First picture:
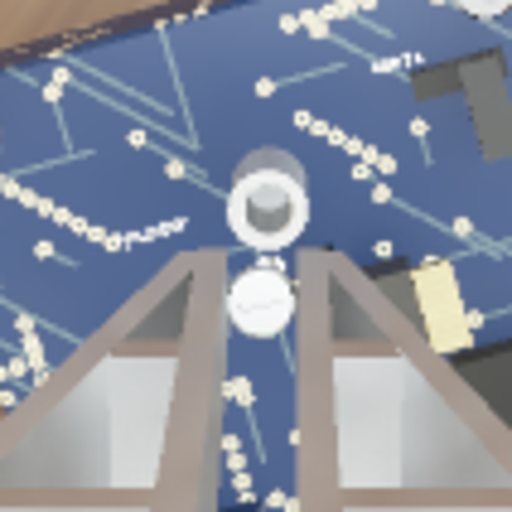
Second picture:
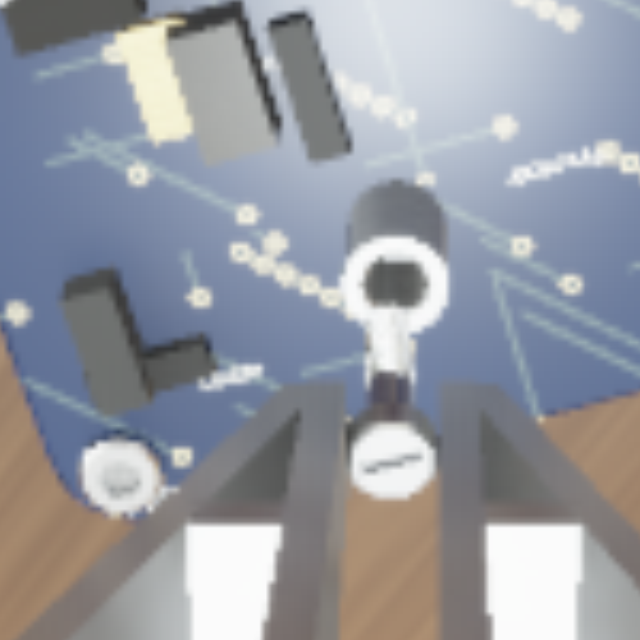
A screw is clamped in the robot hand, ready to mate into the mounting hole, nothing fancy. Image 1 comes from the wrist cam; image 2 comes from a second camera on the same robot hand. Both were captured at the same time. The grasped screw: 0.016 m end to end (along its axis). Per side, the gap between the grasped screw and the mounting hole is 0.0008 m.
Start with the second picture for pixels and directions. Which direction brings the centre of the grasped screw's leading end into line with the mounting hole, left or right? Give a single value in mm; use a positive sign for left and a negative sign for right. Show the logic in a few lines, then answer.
Leading end at (387,321), mounting hole at (395,285)
Gap along the axis ≈ 11.7 mm
Pushed straight in, it lands at (389,250)
Its miss has a component of 6.9 px left
Scale that way ≈ 14.03 px/mm
Offset = 6.9 / 14.03 = 0.5 mm
=> -0.5

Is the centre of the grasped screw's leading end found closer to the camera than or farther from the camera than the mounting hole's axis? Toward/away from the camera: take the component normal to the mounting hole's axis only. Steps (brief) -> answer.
The second picture: leading end at (387,321), mounting hole at (395,285)
The first picture: leading end at (270,272), mounting hole at (267,210)
Let g be the gap along the axis, d the offset away from the second picture's camera, and s the offset to the right in the second picture
s ≈ -0.5 mm
In the second picture it looks 2.4 mm out along the axis: 0.42 g + 0.91 d = 2.4
In the first picture it looks 5.5 mm out along the axis: 0.24 g - 0.97 d + 0.03 s = 5.5
Solving: g = 11.7 mm, d = -2.8 mm
=> Closer

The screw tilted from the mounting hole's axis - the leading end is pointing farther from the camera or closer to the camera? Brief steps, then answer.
Leading end at (387,321)
10 mm back along its center line: (390,406)
If it were straight, that would be at (384,389)
The difference has a component of 17.6 px farther from the camera
At about 14.29 px/mm, that's 17.6 / 14.29 = 1.2 mm
Its rear end leans asin(1.2 / 10) = 7° that way, so its leading end points closer to the camera
=> Closer
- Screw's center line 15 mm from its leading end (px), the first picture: (261,300)
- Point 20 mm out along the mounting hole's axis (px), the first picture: (263,268)
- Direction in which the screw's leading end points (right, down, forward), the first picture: [0.03, 0.03, 1.00]
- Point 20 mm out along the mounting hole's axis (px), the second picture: (391,416)
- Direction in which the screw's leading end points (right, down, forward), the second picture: [-0.03, -0.41, 0.91]
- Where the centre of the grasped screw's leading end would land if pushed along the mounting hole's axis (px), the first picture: (271,238)
